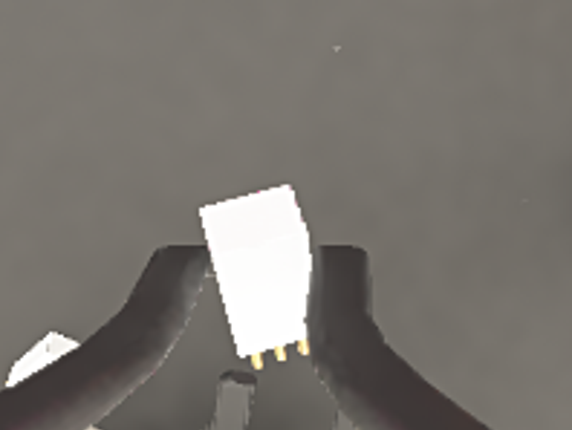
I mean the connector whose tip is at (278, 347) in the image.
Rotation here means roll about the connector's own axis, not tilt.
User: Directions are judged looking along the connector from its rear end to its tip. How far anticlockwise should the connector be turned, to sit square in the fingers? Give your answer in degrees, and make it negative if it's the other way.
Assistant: -17.9

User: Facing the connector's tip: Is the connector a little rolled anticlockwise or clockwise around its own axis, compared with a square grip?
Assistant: Clockwise

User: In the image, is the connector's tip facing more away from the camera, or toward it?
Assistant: Away
